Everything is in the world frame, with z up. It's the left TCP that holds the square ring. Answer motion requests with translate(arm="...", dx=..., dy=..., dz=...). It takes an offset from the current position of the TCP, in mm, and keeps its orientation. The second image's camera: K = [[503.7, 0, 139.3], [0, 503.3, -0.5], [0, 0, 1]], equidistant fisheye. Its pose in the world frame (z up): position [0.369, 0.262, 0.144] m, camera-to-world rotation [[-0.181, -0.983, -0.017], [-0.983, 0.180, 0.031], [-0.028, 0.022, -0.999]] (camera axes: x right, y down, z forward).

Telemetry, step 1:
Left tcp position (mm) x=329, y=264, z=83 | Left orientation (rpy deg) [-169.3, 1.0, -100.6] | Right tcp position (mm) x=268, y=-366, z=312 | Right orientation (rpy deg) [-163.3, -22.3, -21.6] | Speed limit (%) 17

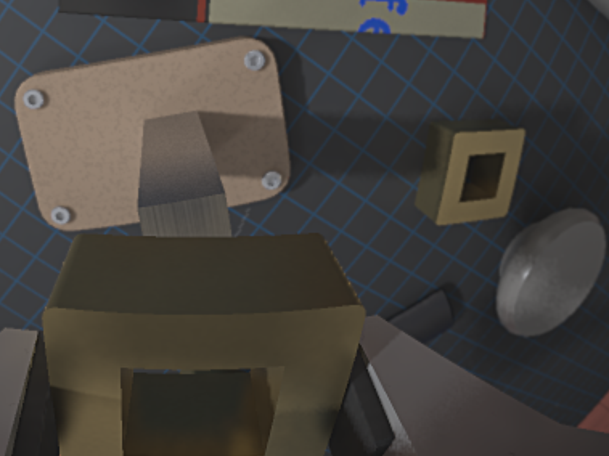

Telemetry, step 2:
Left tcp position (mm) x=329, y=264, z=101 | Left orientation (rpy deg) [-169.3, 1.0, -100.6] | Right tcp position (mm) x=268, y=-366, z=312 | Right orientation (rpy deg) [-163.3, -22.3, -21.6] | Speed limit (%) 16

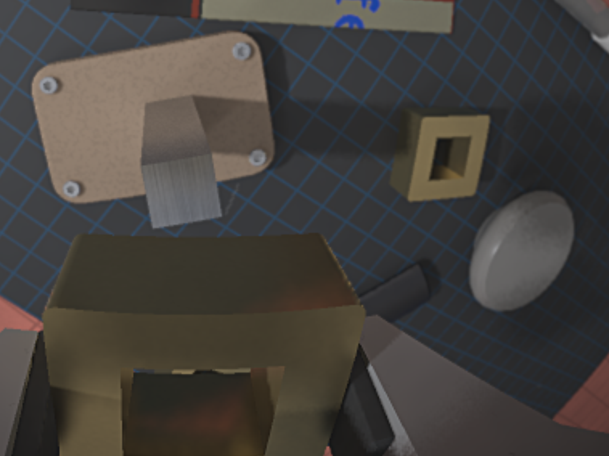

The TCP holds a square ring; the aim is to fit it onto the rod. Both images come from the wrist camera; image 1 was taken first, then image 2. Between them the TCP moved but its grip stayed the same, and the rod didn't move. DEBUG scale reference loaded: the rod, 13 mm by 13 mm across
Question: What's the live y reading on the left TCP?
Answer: 264

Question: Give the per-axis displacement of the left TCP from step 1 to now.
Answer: x=0, y=0, z=18

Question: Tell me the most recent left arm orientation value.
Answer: [-169.3, 1.0, -100.6]

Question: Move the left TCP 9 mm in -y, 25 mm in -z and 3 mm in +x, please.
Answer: translate(arm="left", dx=3, dy=-9, dz=-25)
